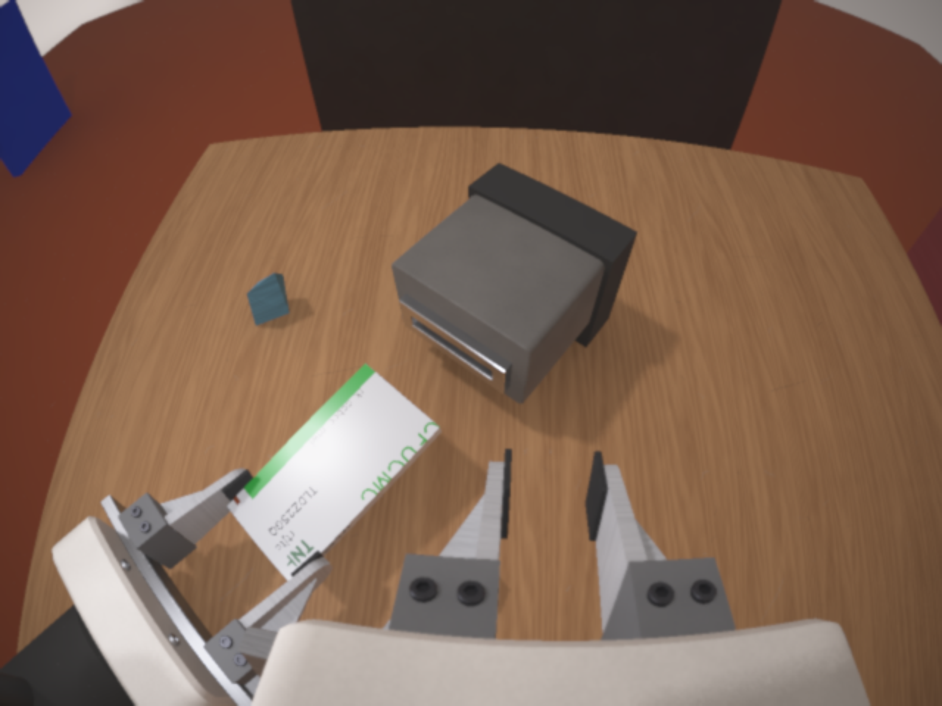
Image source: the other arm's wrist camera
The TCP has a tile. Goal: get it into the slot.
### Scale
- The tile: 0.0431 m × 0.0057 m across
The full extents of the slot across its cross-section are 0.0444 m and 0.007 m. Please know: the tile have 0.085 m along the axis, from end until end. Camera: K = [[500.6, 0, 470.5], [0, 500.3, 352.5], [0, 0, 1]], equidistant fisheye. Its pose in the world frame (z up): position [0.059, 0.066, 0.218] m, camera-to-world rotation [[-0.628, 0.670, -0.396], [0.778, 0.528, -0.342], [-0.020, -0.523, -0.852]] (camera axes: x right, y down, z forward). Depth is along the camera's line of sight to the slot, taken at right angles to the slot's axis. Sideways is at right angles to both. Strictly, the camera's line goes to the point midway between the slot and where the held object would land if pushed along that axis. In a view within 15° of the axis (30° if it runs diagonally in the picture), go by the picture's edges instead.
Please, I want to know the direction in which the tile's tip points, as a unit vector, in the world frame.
[-0.99, 0.05, 0.11]
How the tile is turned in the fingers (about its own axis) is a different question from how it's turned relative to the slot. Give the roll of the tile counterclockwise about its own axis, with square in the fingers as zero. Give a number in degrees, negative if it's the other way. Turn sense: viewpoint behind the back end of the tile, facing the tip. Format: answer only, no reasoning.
1
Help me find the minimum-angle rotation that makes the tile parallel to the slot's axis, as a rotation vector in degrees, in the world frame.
[0, -6, 3]
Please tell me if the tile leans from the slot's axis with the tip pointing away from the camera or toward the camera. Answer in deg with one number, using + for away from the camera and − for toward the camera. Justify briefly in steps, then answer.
If it were straight, the tile would be seen about 76° from end-on
It's seen about 82° from end-on
Its back end leans 82 - 76 = 6° away from the camera, so its tip points toward the camera
So: -6
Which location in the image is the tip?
(402, 396)
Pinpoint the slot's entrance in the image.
(450, 347)
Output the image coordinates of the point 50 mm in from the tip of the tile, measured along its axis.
(316, 485)
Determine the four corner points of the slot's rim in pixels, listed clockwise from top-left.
(411, 316), (491, 371), (491, 379), (412, 325)
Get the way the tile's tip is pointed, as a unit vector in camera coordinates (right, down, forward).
[0.66, -0.69, 0.29]
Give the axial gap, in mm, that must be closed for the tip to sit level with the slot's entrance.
30.0 mm
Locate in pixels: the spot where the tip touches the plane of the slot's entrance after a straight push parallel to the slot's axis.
(450, 346)
